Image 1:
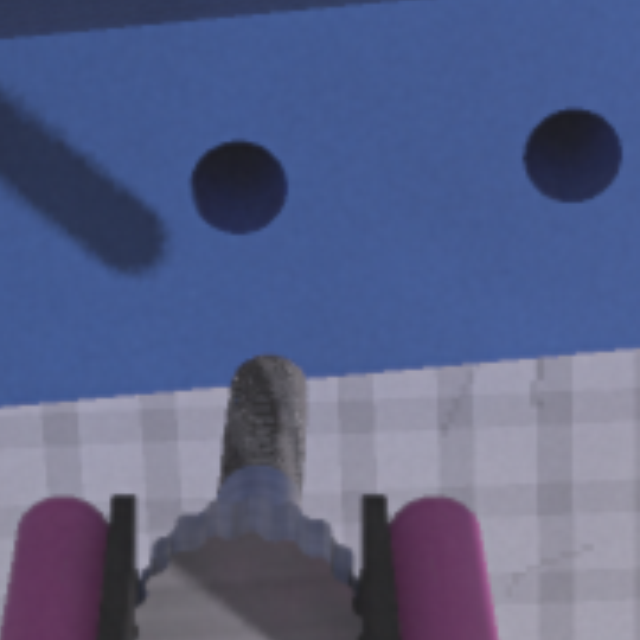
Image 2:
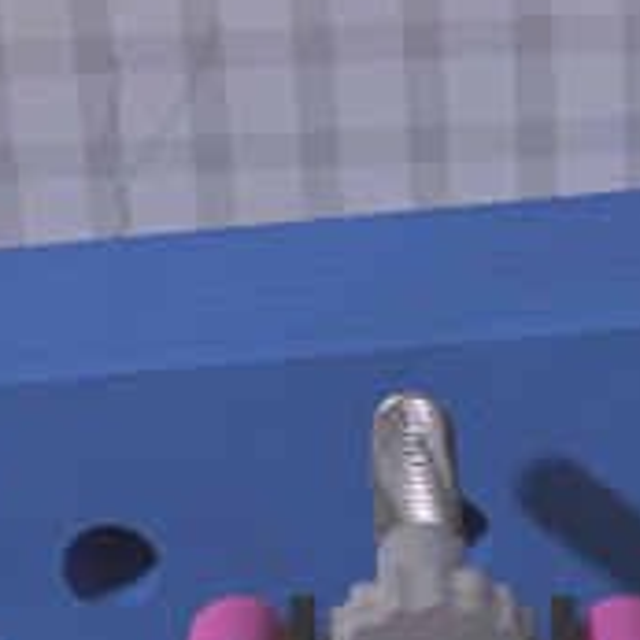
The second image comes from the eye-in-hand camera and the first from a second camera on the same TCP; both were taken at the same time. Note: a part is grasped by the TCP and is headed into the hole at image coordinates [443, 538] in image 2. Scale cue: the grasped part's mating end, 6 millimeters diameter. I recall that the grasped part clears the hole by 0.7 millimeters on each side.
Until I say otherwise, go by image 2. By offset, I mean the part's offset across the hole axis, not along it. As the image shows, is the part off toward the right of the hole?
No

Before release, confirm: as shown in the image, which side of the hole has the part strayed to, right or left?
Left

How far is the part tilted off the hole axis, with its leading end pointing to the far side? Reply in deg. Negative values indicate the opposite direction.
1

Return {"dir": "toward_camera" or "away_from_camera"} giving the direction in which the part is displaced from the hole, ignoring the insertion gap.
{"dir": "toward_camera"}

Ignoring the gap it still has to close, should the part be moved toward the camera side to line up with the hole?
No

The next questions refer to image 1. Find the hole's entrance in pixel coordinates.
(238, 187)

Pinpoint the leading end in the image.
(268, 388)

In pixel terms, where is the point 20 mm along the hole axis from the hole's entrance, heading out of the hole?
(237, 275)

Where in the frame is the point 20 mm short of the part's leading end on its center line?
(259, 502)

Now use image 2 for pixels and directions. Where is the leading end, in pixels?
(411, 428)

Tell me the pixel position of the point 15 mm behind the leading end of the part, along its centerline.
(419, 523)

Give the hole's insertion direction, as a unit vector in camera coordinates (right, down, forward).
[0.00, -0.43, 0.90]

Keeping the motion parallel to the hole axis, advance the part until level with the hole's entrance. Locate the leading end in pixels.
(412, 380)

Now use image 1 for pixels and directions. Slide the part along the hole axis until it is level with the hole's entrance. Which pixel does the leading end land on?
(268, 350)
